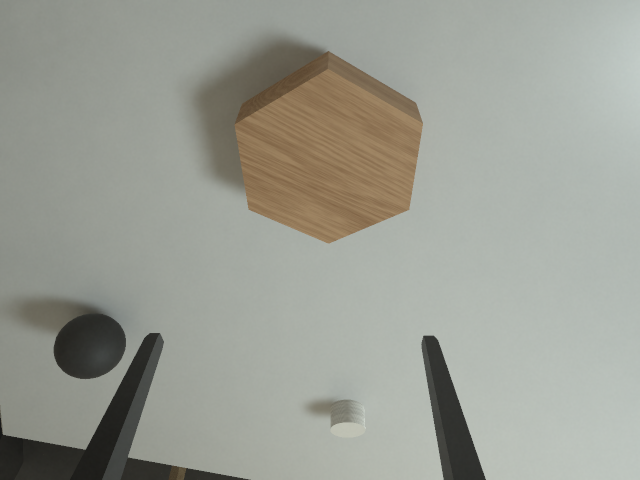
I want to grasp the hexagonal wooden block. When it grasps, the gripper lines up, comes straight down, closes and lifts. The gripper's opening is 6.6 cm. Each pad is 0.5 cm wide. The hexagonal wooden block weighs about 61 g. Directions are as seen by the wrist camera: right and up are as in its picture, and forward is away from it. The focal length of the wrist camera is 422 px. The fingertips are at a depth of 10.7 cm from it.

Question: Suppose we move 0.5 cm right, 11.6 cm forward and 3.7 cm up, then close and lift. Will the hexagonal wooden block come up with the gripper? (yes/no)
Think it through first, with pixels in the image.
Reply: Open fingertips: (253, 217) and (378, 217)
Their height above the table: 0.8 cm
Way in: clear.
The fingers overlap it by 1.2 cm from their tips.
They meet a corner or a slope.
That's too steep for friction to hold.
Answer: no

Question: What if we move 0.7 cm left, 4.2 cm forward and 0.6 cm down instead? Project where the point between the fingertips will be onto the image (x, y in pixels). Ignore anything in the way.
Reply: (278, 328)

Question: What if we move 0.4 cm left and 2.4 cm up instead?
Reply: (275, 243)

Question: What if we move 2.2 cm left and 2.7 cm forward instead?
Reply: (227, 318)

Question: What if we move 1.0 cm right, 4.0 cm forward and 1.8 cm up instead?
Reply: (329, 260)

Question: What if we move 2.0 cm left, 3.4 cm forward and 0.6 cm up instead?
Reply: (237, 296)

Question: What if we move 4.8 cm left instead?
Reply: (100, 338)

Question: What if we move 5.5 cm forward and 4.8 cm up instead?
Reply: (300, 180)

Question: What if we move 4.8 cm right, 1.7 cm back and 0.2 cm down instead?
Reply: (508, 367)
